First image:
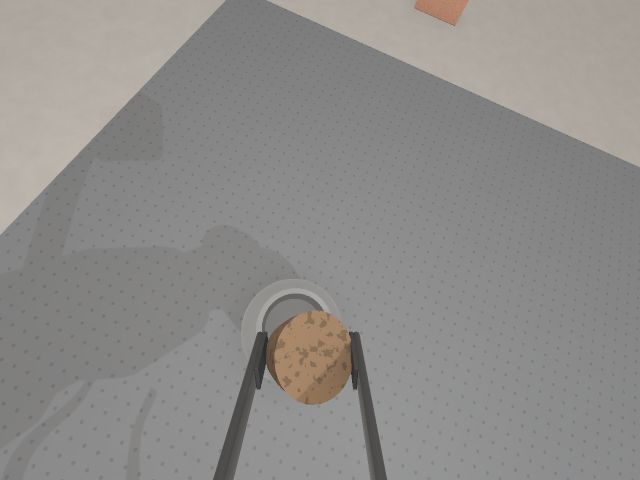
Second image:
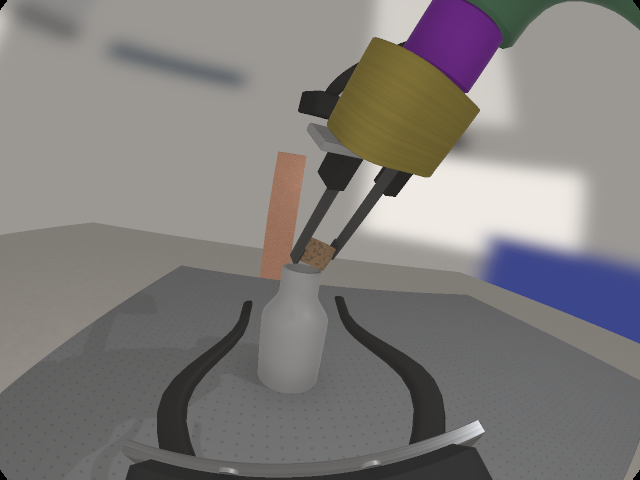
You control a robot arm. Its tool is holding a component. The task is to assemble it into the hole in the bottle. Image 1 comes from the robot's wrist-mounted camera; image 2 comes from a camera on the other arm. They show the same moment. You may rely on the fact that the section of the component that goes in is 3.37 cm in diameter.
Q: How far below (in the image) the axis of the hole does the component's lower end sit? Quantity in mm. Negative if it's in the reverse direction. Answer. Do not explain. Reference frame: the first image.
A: 12.0

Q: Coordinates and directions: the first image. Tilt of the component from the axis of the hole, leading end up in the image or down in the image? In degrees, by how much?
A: 0°
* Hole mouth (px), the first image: [295, 326]
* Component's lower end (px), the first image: [295, 352]
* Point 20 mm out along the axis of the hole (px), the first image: [296, 325]
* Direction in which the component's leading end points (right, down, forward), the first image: [-0.44, 0.29, 0.85]
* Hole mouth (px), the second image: [302, 268]
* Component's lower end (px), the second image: [309, 264]
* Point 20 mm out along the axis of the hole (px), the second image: [304, 248]
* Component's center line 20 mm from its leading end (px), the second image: [317, 246]
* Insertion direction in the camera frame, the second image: [-0.15, 0.98, 0.10]
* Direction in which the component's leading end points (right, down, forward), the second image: [-0.41, 0.91, -0.09]
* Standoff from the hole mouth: 6.8 mm
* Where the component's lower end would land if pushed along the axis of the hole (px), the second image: [308, 271]
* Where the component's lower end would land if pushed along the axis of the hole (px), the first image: [295, 351]
